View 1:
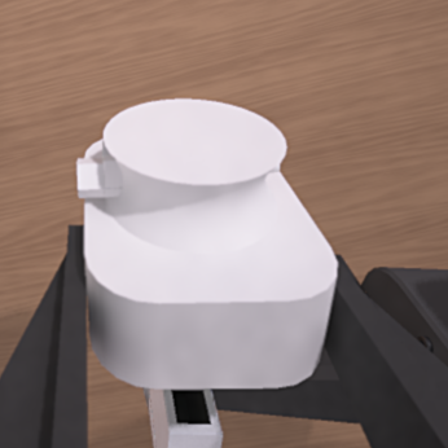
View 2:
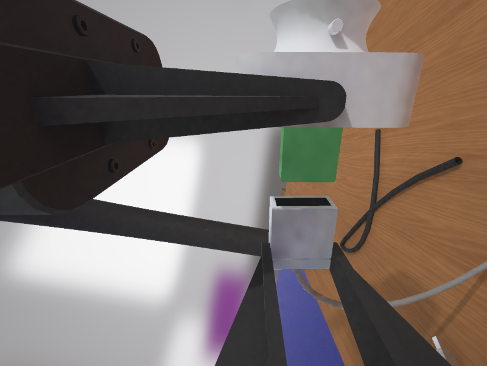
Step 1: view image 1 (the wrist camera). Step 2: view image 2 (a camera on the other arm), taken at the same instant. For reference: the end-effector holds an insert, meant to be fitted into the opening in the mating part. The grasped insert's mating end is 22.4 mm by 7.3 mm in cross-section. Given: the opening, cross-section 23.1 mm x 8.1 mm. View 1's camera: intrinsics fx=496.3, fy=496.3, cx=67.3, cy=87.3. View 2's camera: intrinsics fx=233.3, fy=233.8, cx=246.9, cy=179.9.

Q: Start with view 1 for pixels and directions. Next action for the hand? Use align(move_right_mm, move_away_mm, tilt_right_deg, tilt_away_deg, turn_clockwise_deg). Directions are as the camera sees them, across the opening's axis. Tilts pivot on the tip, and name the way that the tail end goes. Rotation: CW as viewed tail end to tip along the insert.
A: align(1.7, -0.8, 2, -1, 0)
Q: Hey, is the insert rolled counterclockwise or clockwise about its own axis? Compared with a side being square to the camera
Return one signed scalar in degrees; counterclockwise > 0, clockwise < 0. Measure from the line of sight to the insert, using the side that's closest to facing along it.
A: 13
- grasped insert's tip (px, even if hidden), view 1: (181, 346)
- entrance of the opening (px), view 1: (184, 377)
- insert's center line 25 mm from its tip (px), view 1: (184, 267)
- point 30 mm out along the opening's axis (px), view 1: (194, 289)
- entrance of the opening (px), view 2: (302, 201)
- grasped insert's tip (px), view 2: (305, 179)
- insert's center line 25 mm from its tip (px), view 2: (311, 118)
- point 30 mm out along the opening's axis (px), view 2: (307, 132)
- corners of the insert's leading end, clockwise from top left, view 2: (280, 176), (328, 176), (333, 182), (282, 181)
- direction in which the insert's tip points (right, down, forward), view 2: [-0.01, 0.94, 0.34]
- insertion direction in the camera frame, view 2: [0.01, 0.93, 0.37]
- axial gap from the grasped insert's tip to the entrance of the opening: 9.9 mm
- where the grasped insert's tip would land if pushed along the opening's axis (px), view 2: (304, 200)
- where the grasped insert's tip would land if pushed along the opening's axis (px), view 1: (178, 373)
